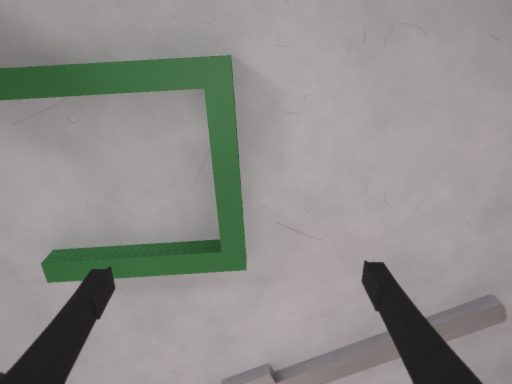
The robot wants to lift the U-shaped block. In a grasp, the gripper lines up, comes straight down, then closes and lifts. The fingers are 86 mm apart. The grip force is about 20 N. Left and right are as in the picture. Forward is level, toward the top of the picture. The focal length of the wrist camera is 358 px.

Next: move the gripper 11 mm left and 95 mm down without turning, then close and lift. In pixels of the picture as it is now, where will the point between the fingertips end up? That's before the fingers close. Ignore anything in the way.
(221, 175)

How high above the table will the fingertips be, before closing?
12 mm

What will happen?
It's held firmly, and lifts cleanly.

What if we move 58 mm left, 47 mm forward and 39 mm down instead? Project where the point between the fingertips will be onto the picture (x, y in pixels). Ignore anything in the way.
(87, 117)
